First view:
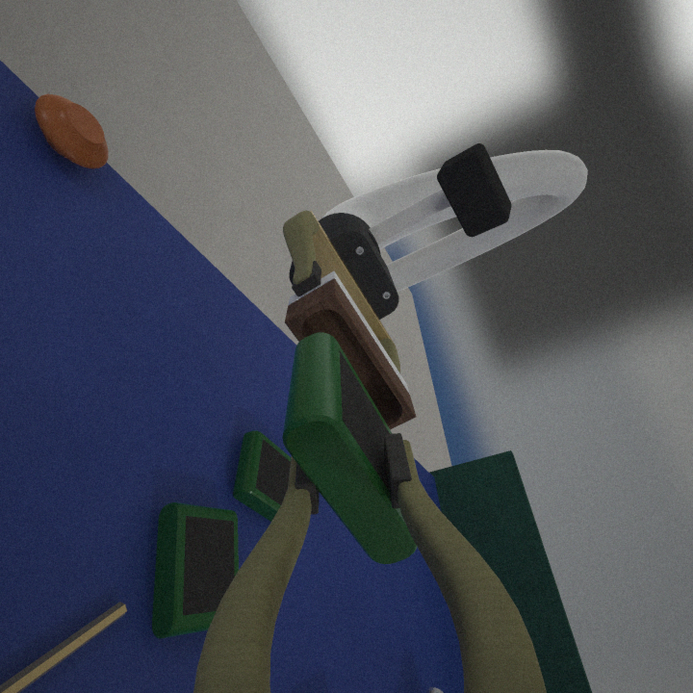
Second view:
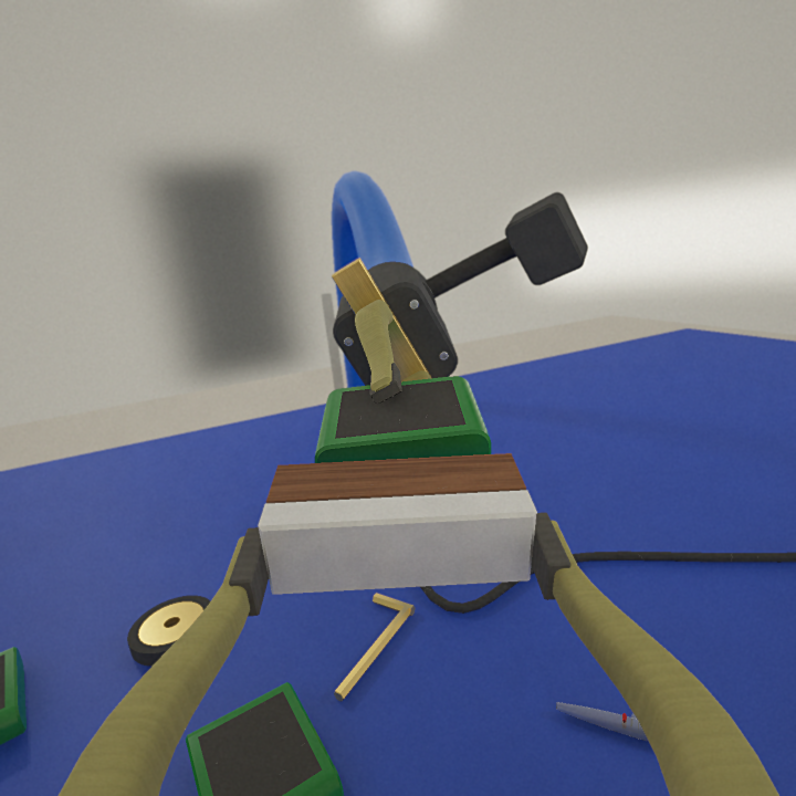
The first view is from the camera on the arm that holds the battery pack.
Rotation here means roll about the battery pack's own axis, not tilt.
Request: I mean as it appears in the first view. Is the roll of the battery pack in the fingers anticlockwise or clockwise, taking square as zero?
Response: Anticlockwise
